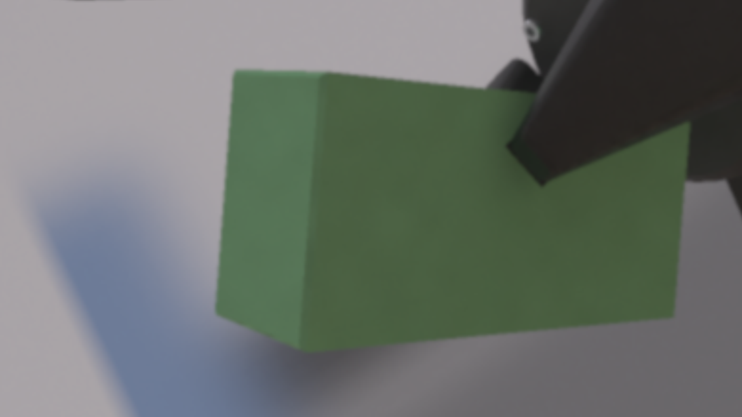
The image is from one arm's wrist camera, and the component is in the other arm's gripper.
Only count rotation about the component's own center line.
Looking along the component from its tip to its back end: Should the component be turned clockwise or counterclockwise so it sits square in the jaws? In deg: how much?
28 degrees counterclockwise

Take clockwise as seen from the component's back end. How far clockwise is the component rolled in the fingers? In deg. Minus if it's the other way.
-28

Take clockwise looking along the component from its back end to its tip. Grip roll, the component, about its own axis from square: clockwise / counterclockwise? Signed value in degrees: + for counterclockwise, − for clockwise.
28
